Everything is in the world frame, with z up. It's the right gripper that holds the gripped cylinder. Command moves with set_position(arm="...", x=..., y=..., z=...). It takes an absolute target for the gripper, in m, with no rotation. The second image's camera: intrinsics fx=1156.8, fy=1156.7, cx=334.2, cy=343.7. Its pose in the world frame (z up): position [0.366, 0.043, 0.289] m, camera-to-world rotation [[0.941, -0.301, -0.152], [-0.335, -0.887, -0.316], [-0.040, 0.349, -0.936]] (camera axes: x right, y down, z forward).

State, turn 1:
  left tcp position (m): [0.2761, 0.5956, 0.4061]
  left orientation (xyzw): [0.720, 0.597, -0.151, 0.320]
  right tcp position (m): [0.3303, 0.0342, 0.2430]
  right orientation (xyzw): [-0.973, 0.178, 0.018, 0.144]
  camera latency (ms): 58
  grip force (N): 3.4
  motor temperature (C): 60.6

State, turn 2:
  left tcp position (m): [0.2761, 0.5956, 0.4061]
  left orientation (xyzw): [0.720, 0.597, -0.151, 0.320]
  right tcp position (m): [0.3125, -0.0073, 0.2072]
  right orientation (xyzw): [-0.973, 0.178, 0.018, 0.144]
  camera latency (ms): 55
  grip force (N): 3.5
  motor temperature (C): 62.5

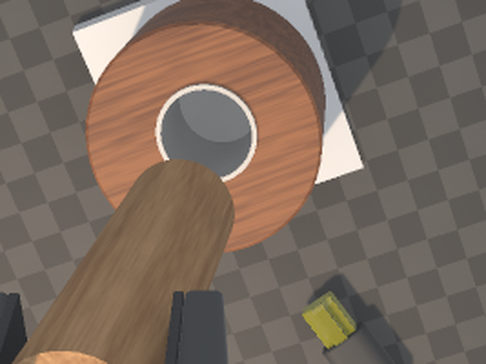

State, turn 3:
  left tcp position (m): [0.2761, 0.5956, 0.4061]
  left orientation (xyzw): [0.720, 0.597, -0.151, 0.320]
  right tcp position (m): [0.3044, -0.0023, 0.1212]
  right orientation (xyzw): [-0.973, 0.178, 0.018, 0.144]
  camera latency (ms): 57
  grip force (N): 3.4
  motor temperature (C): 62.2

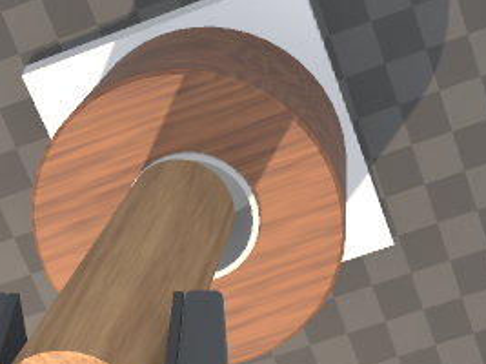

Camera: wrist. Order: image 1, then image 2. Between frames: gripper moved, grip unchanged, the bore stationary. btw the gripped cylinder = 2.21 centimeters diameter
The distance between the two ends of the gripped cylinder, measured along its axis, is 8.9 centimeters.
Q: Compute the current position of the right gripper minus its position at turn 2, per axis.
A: [-0.0081, 0.0050, -0.0860]

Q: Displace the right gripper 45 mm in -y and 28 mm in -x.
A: set_position(arm="right", x=0.2764, y=-0.0473, z=0.1212)
